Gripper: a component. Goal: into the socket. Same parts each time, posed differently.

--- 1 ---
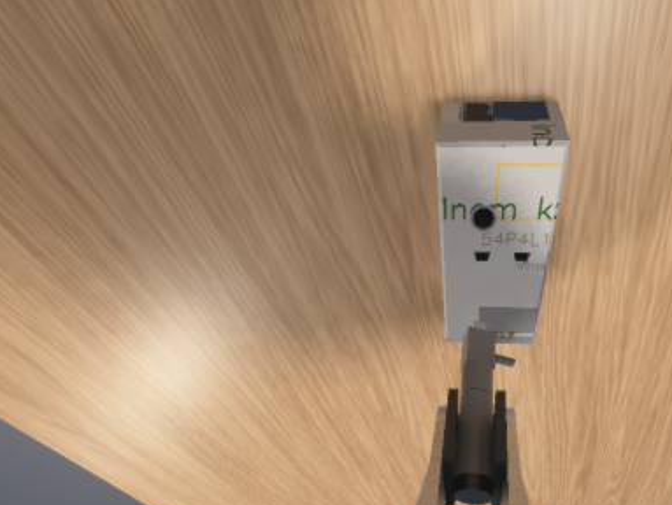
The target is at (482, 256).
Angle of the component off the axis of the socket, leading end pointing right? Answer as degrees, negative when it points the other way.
0

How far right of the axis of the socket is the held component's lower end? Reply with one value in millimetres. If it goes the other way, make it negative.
0

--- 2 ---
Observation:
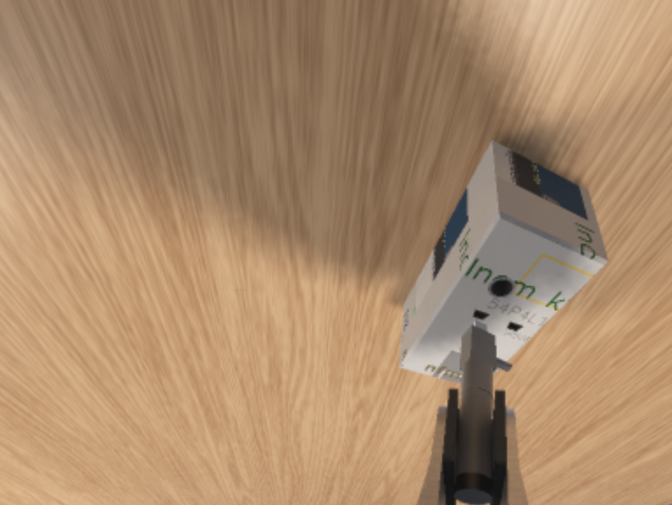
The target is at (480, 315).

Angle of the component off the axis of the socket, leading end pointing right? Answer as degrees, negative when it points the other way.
3

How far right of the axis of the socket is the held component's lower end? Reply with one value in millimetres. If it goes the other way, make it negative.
0

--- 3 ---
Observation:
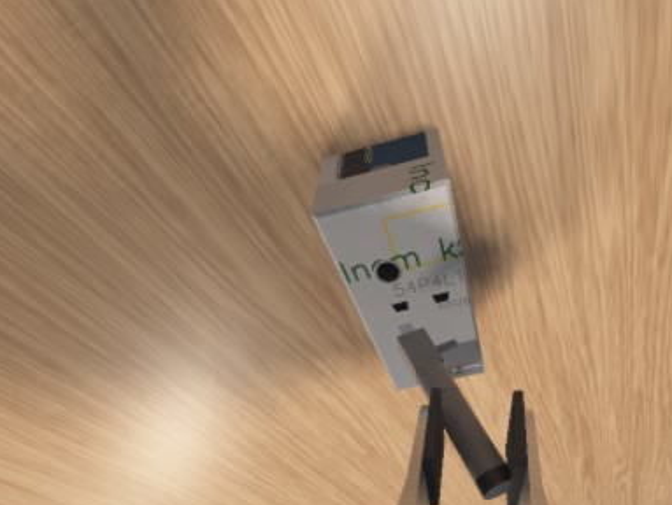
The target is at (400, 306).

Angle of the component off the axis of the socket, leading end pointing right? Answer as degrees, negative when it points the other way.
-20

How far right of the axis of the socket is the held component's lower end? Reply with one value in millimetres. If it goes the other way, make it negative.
1

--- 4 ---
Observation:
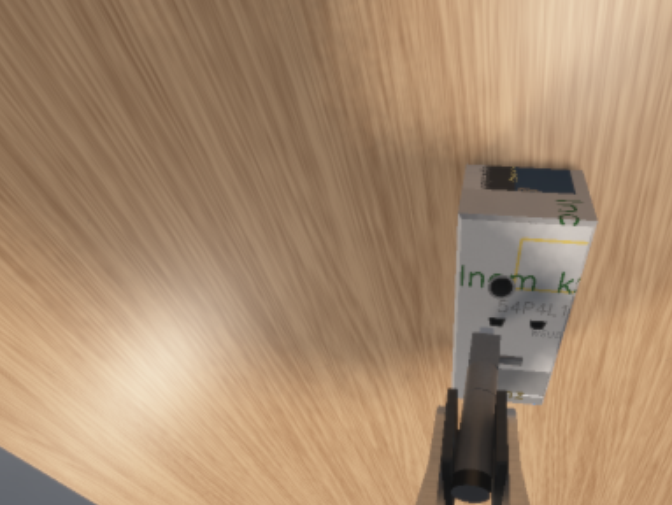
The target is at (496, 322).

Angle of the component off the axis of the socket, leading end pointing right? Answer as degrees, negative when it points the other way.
2

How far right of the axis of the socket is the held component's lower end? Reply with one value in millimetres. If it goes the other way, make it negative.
-3

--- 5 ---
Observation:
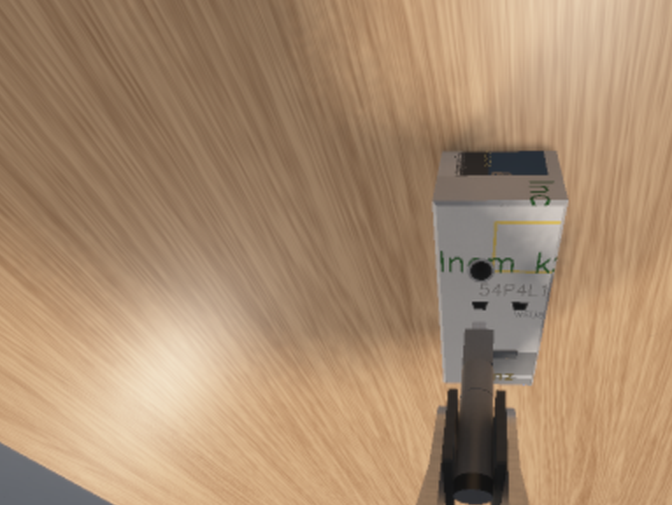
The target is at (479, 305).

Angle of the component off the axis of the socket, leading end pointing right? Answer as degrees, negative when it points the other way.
0

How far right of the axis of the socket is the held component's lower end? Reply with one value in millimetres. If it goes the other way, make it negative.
0

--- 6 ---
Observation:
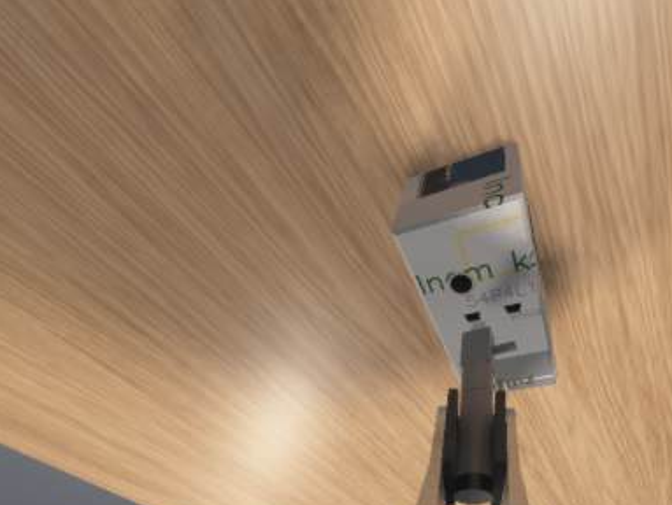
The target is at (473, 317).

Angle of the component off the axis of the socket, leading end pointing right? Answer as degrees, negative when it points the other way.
0

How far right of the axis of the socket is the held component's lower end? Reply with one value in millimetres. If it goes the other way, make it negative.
2
